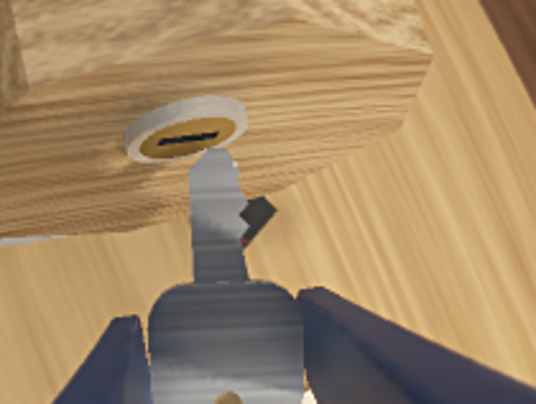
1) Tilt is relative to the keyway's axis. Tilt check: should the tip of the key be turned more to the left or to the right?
left
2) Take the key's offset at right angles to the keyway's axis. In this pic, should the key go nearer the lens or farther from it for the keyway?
Farther
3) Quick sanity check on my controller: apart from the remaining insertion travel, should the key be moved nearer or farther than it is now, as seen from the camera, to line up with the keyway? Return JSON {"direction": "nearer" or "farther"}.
{"direction": "farther"}
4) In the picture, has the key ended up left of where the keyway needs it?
No
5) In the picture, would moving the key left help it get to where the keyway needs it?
Yes
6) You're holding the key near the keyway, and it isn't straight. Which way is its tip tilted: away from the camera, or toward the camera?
toward
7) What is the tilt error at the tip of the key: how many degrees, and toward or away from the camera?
18° toward the camera
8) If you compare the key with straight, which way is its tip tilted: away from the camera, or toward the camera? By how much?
Toward the camera, 18 degrees
